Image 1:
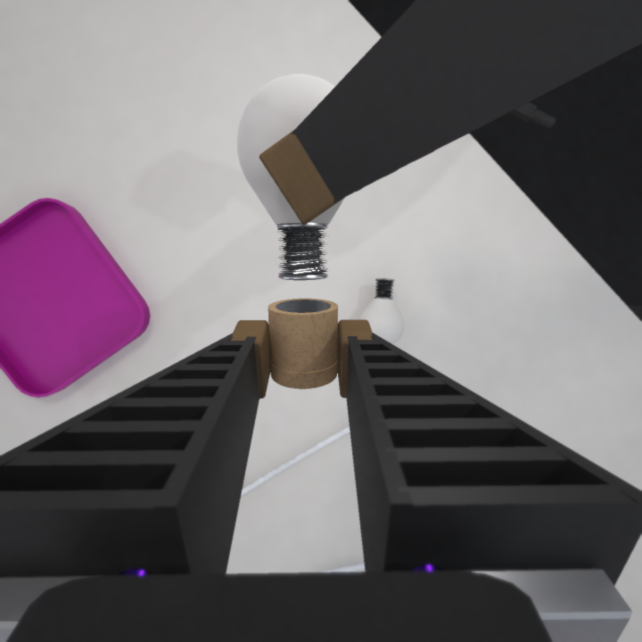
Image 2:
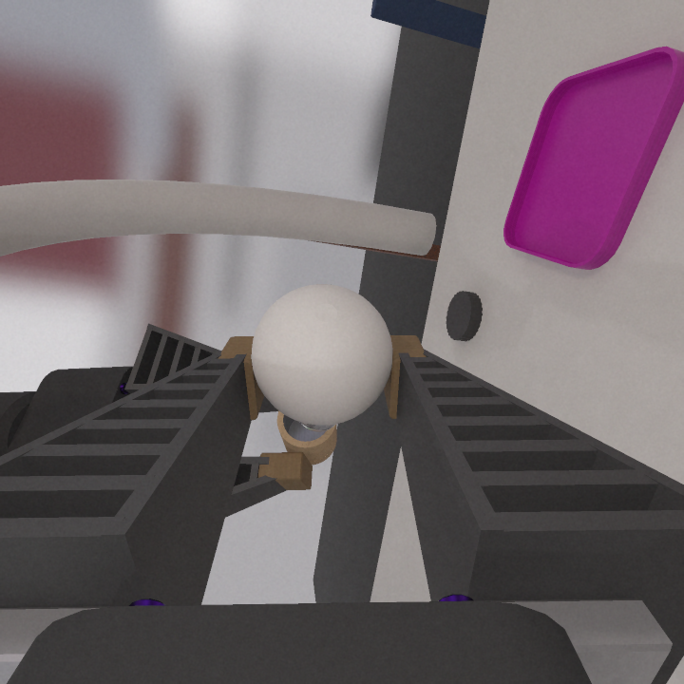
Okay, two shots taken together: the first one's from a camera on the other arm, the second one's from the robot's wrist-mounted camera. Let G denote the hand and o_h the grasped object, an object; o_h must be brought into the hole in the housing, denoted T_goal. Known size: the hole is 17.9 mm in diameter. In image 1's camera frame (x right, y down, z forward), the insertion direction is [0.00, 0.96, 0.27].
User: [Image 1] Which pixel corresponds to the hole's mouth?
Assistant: (303, 305)

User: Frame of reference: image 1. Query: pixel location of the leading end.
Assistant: (303, 278)

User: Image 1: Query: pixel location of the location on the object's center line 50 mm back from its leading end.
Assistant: (300, 110)

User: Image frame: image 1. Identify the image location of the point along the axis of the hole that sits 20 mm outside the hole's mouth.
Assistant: (302, 242)

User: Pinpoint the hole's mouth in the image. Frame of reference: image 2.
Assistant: (306, 418)

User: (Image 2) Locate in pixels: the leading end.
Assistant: (318, 410)

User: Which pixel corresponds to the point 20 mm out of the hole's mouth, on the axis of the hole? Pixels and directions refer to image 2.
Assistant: (302, 396)

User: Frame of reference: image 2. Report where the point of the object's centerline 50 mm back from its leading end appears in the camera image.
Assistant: (324, 332)

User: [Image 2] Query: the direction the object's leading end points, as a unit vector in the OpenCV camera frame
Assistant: [-0.08, 0.54, 0.84]

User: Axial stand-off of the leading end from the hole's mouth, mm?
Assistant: 8.2 mm

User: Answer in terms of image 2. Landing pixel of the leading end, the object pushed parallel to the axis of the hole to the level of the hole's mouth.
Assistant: (319, 418)

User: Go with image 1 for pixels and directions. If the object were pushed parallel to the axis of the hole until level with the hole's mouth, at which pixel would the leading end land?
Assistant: (303, 302)

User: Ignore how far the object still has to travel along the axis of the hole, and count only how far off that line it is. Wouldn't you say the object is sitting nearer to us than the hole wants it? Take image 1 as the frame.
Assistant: No

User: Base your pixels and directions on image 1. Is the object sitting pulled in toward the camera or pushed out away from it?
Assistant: Pushed out away from the camera, 4.9 mm.

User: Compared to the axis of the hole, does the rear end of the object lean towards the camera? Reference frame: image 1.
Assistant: No

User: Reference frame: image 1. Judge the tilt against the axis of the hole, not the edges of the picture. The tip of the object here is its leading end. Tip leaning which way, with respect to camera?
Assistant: Toward the camera.

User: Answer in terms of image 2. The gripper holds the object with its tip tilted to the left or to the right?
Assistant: The tip is tilted to the left.

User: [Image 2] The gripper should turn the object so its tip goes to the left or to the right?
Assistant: So the tip goes to the right.
